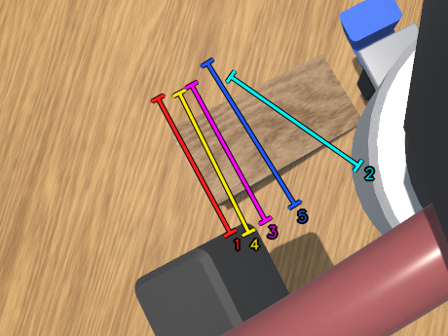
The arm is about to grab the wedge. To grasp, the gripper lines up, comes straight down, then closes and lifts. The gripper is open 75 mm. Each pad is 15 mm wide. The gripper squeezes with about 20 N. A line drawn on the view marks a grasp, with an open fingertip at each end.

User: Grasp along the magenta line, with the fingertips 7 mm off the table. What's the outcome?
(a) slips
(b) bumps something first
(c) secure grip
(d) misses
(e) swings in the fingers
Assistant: c
